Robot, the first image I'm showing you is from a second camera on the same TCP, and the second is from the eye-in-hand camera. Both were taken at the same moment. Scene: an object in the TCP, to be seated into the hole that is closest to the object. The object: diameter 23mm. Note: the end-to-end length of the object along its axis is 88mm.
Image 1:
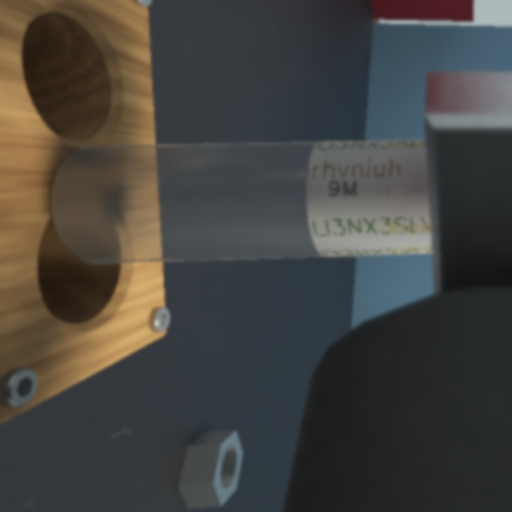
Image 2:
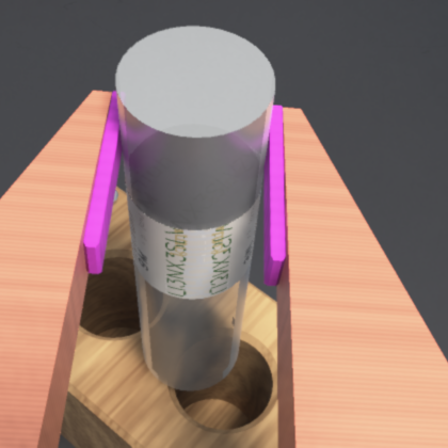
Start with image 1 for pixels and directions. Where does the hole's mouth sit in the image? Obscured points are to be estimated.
(91, 261)
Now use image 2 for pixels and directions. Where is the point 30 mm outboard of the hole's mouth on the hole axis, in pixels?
(236, 314)
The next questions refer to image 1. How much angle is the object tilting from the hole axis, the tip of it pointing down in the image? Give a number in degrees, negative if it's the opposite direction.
0
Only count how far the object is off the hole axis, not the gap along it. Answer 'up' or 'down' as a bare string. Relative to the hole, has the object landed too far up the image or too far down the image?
up
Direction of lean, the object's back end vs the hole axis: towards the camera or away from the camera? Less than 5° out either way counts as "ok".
ok
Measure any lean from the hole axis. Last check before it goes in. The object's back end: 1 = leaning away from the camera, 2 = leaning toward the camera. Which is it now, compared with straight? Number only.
2
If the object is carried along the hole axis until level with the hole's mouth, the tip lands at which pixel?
(90, 205)
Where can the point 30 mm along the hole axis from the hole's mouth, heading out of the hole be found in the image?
(253, 257)
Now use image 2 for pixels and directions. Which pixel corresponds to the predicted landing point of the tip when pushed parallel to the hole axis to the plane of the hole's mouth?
(190, 348)
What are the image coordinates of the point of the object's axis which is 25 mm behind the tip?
(192, 295)
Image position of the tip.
(191, 346)
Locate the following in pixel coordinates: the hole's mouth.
(224, 378)
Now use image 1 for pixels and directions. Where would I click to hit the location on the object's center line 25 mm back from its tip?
(226, 201)
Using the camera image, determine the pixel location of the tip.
(94, 205)
